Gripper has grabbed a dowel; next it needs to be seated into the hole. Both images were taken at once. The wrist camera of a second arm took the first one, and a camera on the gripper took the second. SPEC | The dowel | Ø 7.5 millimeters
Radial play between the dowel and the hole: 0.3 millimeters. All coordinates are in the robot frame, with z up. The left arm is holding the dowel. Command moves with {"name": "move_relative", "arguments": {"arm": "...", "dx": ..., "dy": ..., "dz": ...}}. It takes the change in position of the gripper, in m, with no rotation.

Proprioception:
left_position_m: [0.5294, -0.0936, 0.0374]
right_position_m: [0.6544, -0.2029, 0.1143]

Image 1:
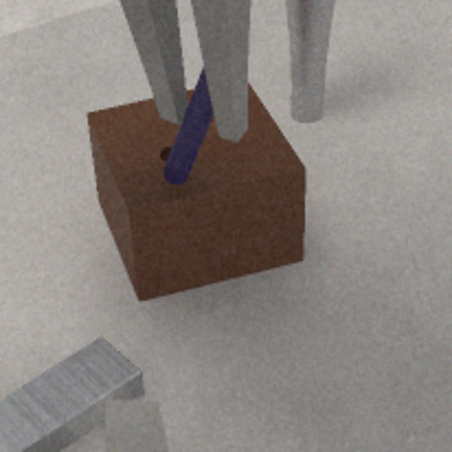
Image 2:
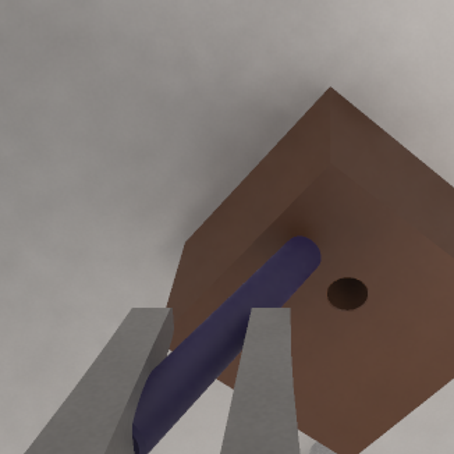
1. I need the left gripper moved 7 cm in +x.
{"name": "move_relative", "arguments": {"arm": "left", "dx": 0.0700, "dy": 0.0000, "dz": 0.0000}}
